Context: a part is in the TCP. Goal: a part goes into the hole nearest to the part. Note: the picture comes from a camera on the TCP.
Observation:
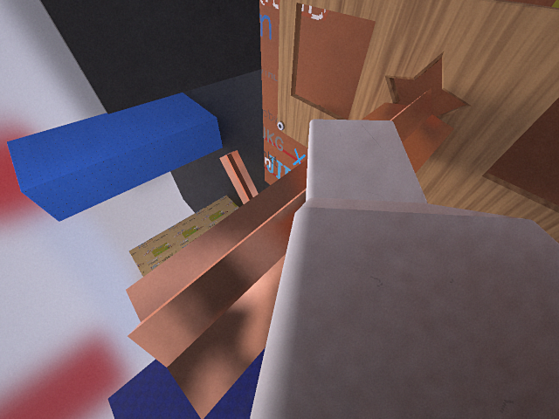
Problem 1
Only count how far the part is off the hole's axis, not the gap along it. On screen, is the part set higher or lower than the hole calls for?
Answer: lower

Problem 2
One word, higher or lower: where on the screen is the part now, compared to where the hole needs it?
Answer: lower

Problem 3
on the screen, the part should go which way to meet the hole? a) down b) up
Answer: b

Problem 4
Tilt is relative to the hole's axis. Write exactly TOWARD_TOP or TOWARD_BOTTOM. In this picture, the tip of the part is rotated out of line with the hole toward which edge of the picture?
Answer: TOWARD_TOP

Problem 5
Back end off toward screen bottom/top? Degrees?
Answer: Toward screen bottom, 2°

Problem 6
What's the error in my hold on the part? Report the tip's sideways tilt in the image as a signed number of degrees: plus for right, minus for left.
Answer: -3°
